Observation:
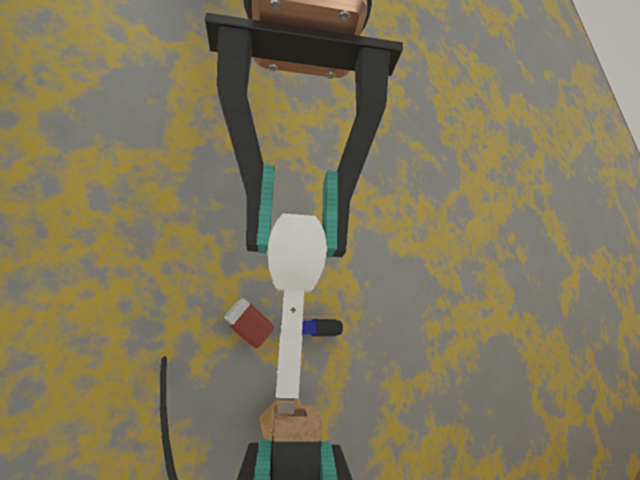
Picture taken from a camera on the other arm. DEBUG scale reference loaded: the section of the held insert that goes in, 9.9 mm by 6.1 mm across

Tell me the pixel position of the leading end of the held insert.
(285, 410)
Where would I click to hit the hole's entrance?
(296, 412)
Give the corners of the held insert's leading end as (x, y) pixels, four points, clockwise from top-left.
(278, 407), (292, 407), (293, 414), (278, 414)
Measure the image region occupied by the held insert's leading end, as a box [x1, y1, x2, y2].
[278, 407, 293, 414]
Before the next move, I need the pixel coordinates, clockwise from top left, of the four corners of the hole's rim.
(286, 408), (304, 408), (307, 416), (288, 416)
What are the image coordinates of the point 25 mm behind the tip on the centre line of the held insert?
(290, 343)
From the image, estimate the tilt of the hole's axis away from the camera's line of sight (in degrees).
76
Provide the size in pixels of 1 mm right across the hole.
2.6
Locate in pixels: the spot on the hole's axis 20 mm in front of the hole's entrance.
(299, 358)
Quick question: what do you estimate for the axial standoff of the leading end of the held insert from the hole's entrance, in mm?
1
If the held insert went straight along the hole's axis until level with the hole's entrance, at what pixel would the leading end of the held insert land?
(285, 413)
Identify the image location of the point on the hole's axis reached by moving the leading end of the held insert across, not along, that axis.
(296, 409)
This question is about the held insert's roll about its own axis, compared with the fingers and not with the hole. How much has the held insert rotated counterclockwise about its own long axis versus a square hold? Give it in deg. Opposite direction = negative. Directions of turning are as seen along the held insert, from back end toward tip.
-2
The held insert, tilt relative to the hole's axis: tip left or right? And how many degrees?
1 deg left
